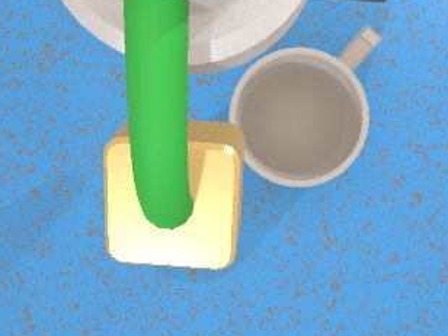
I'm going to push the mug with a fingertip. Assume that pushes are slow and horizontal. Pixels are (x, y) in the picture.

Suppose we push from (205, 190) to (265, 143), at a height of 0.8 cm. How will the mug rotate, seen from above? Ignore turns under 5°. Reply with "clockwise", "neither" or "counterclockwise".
neither
